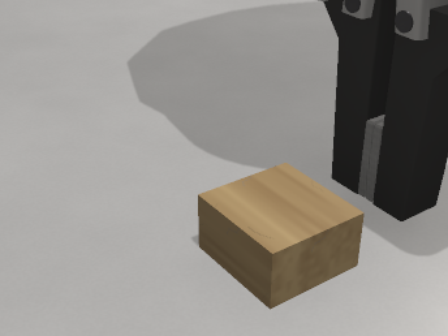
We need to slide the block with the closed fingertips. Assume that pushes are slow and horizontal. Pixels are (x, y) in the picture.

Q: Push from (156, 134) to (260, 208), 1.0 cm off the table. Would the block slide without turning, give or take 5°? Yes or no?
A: Yes
